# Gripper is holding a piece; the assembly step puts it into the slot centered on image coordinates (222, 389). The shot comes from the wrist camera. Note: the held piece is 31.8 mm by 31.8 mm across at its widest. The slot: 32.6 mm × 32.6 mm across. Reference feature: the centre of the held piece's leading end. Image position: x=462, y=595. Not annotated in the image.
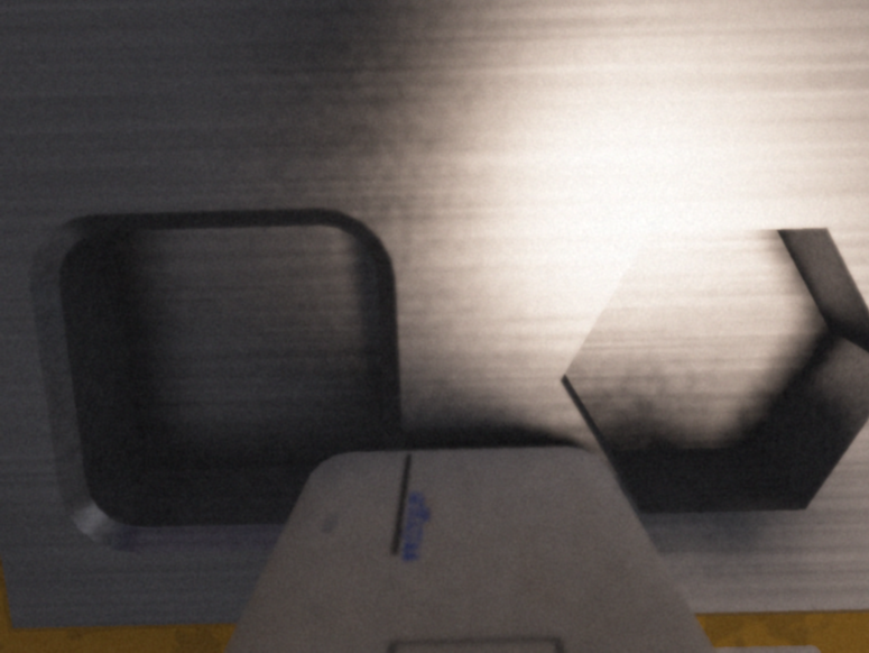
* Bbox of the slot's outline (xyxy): [42, 226, 387, 537]
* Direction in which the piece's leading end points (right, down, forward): [0.00, -0.14, 0.99]
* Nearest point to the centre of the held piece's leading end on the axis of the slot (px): x=212, y=402
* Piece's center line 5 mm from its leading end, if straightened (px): x=462, y=623
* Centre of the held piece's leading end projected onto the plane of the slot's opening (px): x=461, y=575
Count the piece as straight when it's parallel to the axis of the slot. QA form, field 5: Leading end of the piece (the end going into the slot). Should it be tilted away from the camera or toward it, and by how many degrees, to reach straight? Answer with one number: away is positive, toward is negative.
-6°
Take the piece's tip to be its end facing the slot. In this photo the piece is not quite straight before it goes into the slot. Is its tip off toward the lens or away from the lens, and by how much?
Away from the lens, 6°
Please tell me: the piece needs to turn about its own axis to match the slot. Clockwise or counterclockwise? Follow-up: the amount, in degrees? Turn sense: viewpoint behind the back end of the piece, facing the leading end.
0°
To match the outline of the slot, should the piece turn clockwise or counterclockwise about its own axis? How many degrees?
0°
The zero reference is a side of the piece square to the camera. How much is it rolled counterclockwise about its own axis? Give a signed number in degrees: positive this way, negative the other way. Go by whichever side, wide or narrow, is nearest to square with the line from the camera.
-1
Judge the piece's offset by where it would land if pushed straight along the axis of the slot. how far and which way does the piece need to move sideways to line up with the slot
29 mm left
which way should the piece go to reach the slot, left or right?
left
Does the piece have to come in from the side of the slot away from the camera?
Yes
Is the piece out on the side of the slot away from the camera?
Yes
